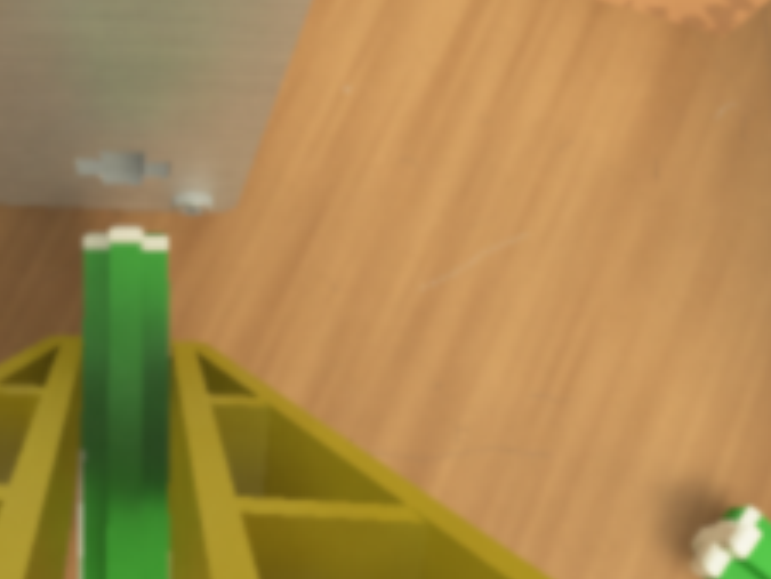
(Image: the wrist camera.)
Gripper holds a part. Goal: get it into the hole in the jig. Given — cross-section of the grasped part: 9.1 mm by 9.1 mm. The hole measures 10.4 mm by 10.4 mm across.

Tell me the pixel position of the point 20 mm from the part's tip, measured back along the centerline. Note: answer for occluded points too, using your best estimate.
(125, 419)
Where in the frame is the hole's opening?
(122, 168)
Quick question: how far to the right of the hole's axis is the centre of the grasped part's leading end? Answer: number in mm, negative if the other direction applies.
0.7
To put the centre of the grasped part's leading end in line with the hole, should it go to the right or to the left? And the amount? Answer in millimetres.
0.7 mm left
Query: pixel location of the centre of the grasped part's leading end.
(126, 236)
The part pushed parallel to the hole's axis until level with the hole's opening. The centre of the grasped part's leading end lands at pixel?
(129, 171)
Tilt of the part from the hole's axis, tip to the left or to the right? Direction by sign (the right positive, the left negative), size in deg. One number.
-2
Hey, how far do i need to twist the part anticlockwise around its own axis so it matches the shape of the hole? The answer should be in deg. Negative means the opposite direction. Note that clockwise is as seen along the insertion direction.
-1
